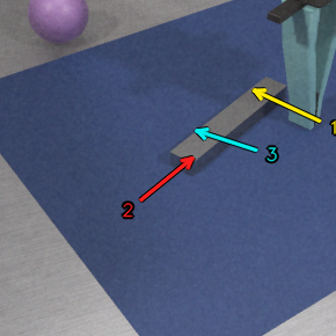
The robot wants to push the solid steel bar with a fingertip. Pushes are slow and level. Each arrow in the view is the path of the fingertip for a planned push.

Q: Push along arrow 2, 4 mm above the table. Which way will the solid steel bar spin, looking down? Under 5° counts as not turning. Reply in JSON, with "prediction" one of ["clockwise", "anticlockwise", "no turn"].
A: {"prediction": "no turn"}
